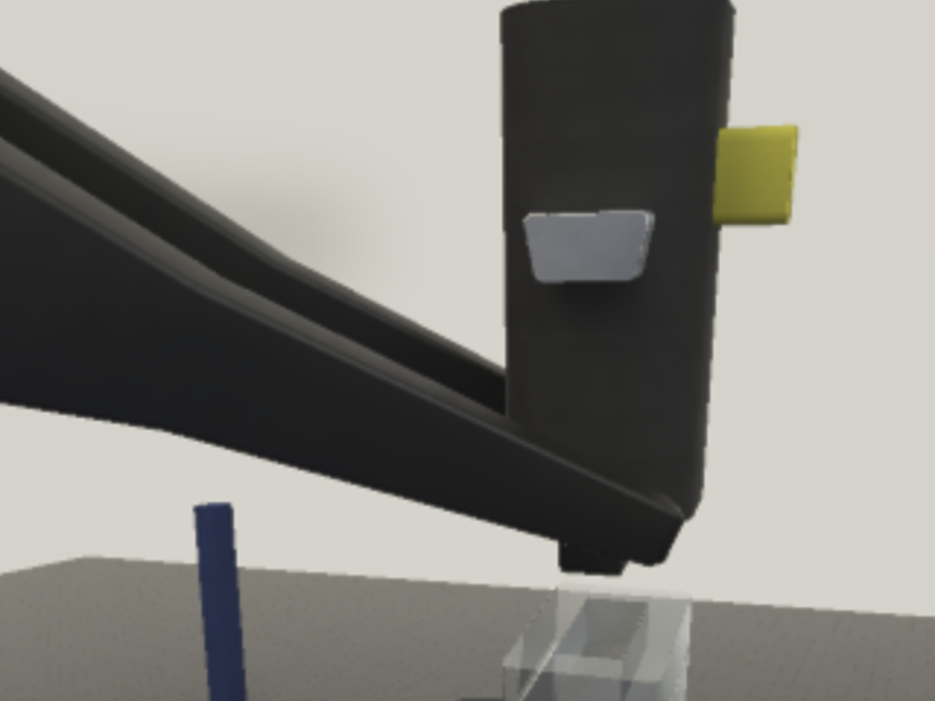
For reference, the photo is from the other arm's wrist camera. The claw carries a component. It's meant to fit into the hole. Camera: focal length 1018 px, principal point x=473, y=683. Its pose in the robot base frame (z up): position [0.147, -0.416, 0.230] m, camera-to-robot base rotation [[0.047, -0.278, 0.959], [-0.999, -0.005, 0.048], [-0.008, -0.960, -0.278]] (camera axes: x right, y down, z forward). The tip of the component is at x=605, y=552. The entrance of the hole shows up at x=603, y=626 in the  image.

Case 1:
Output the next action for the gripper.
It's lined up and straight, so push it straight in.
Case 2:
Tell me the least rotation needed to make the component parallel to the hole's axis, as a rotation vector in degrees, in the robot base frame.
[0, 0, 0]
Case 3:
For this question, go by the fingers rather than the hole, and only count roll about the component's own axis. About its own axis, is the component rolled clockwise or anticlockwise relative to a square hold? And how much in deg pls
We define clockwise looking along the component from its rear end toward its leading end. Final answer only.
16° clockwise
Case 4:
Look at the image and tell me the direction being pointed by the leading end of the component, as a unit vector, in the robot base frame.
[0.16, -0.01, -0.99]
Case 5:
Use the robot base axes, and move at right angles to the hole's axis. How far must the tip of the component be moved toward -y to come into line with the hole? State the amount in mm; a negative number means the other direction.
0.0
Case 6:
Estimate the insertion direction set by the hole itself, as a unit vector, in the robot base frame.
[0.16, -0.02, -0.99]
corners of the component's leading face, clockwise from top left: x=592, y=530, x=645, y=533, x=620, y=577, x=560, y=572
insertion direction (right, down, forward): [0.03, 0.90, 0.43]
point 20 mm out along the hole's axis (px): x=607, y=485
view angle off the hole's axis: 68°
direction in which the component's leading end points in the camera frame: [0.03, 0.90, 0.42]
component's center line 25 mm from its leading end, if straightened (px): x=610, y=360
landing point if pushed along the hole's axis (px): x=603, y=626
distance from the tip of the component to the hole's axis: 0.2 mm
